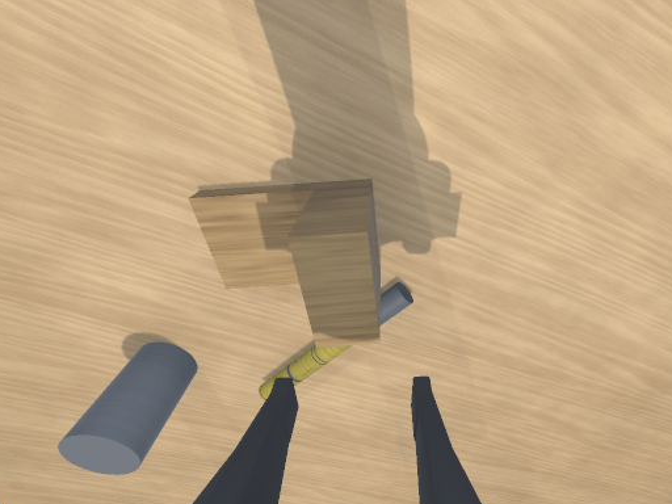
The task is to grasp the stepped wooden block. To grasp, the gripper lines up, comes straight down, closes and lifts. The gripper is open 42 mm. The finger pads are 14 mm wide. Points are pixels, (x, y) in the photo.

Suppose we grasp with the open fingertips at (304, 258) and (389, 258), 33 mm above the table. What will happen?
It's held firmly, and lifts cleanly.
